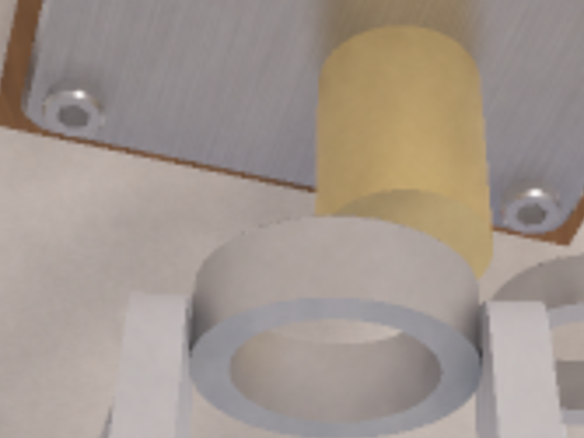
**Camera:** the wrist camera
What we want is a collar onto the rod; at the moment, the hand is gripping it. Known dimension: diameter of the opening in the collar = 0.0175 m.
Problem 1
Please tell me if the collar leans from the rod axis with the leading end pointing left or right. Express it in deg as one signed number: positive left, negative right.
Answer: -1
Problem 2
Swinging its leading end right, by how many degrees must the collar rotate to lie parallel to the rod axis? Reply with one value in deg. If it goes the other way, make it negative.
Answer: -1
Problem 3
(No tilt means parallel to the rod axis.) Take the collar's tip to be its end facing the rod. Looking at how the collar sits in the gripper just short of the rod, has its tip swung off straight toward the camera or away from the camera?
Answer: Its tip has swung 9° toward the camera.
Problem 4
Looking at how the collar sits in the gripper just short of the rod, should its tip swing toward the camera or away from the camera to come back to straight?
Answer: Its tip should swing 9° away from the camera.
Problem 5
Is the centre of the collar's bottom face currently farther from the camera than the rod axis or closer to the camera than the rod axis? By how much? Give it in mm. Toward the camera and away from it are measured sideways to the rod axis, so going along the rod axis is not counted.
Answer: 7.9 mm closer
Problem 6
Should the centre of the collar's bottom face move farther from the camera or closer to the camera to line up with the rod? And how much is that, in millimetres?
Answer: 7.9 mm farther
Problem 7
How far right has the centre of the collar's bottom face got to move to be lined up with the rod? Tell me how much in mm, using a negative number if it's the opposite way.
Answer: 6.0
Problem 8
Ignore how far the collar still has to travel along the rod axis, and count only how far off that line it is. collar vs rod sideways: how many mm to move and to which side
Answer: 6.0 mm, right
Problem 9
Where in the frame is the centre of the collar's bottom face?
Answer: [336, 292]
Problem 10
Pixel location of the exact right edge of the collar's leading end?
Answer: [478, 293]
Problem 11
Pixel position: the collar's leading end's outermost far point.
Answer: [339, 362]
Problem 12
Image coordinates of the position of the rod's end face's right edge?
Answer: [493, 250]
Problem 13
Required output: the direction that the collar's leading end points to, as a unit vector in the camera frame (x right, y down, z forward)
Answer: [0.03, -0.82, 0.57]
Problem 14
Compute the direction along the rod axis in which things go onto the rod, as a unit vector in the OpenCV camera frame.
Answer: [0.02, -0.72, 0.69]
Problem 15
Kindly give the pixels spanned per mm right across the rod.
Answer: 10.8
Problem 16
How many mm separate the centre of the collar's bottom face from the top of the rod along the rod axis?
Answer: 11.6 mm
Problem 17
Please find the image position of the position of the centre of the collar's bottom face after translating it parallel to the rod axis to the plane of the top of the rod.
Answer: [336, 193]
